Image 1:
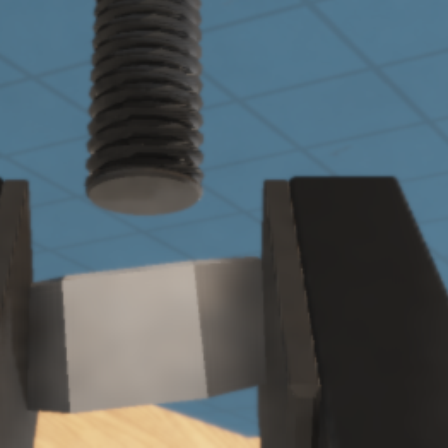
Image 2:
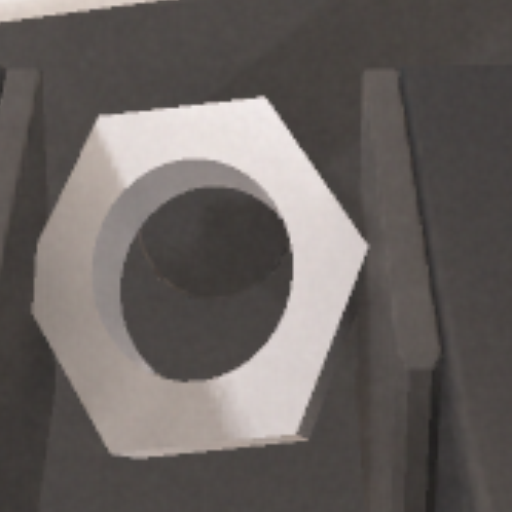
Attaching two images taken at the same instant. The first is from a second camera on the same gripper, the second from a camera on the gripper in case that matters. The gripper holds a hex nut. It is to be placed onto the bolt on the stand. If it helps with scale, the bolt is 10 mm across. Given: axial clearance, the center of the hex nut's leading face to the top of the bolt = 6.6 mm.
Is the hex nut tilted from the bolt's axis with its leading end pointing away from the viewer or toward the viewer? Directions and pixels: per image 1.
toward

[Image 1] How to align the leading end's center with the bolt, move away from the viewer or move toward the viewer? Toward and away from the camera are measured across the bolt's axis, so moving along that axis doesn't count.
away

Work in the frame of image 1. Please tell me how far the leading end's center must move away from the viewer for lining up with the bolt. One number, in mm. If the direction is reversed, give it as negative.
3

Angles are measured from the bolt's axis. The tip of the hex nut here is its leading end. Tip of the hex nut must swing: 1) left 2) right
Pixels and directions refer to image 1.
2

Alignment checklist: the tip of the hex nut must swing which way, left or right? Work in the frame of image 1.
right

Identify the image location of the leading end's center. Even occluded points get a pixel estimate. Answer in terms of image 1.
(140, 270)

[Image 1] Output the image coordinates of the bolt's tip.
(144, 196)

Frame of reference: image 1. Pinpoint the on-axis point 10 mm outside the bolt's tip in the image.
(141, 328)

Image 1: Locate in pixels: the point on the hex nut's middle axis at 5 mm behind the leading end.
(147, 342)

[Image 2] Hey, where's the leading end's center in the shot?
(212, 286)

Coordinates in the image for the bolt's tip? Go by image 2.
(213, 215)

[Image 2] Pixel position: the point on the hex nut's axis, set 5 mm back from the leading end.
(200, 274)

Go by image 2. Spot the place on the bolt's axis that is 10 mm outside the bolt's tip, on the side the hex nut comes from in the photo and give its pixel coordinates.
(210, 237)

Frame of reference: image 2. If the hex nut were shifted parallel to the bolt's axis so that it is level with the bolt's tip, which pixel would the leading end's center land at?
(214, 268)

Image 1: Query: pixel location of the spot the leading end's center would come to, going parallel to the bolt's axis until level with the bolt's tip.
(142, 183)

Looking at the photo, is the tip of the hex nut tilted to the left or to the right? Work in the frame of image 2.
To the right.

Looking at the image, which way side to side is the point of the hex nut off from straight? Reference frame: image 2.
Right
